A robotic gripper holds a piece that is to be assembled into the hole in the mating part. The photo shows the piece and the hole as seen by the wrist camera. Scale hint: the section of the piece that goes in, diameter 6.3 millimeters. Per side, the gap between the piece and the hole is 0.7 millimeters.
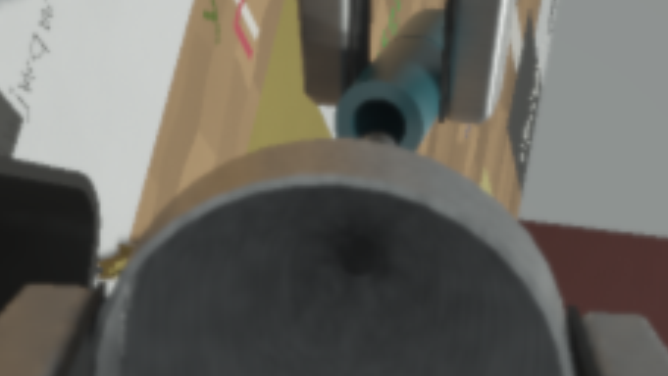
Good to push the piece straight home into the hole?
Not yet. Swing the piece's tail end 8.1° left, pivoting on its tip. Move the piece 1.9 mm left and 0.5 mm up in the image. Then slide it straight in.
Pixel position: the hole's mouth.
(378, 125)
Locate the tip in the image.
(377, 151)
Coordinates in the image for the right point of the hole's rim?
(406, 126)
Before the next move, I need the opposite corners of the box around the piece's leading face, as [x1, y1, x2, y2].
[358, 133, 397, 170]
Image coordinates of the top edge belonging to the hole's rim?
(377, 97)
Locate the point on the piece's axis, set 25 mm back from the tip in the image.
(365, 218)
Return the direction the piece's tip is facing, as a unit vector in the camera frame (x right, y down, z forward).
[0.01, -0.39, 0.92]
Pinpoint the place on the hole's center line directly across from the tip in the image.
(362, 147)
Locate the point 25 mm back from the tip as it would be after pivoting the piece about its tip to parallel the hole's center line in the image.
(334, 215)
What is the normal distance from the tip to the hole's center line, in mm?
2.0
